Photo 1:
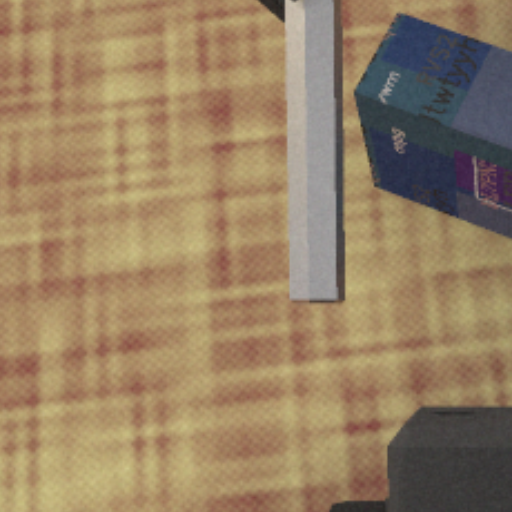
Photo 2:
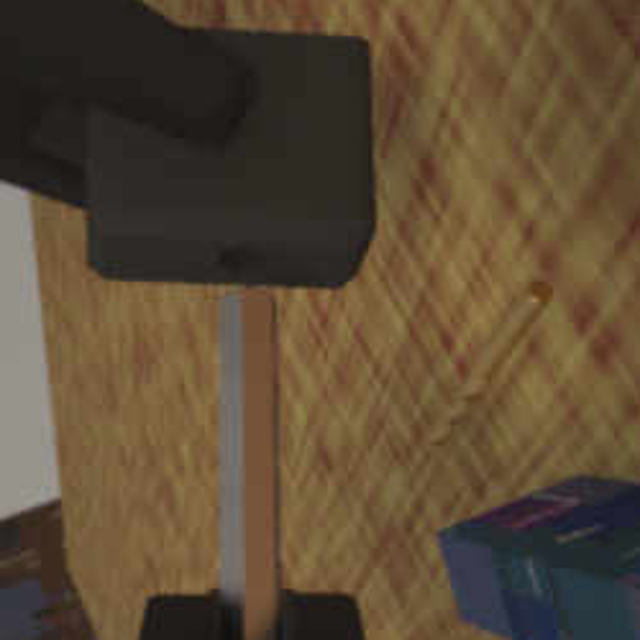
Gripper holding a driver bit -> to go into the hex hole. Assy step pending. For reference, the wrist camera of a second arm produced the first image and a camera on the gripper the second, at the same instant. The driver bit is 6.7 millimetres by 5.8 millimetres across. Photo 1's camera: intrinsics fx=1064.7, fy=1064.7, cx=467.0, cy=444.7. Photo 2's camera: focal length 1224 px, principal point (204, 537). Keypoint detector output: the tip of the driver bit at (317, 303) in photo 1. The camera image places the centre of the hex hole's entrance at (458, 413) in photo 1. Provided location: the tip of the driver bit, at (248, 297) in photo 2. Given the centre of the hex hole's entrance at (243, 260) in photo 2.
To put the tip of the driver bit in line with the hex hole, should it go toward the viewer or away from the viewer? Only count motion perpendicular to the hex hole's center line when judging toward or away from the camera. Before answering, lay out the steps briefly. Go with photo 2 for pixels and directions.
Photo 2: tip at (248, 297), hex hole at (243, 260)
Photo 1: tip at (317, 303), hex hole at (458, 413)
Let g be the gap along the axis, d the offset away from photo 2's camera, and s the offset to the right in photo 2
s ≈ 0.6 mm
In photo 2 it looks 4.1 mm out along the axis: 0.89 g + 0.46 d = 4.1
In photo 1 it looks -16.7 mm across the axis (right is positive): 0.99 d - 0.11 s = -16.7
Solving: g = 13.3 mm, d = -16.8 mm
Final answer: Away
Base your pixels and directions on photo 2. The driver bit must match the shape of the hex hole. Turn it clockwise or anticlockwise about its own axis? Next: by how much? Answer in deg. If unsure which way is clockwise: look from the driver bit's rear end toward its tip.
Clockwise, 19°
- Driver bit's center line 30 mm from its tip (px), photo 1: (314, 43)
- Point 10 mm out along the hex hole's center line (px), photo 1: (458, 330)
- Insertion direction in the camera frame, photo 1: [0.00, 1.00, 0.10]
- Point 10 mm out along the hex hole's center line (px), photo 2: (244, 332)
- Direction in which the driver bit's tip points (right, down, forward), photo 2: [0.00, -0.97, 0.25]
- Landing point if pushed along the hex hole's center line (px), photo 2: (248, 191)
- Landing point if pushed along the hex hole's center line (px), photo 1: (319, 414)
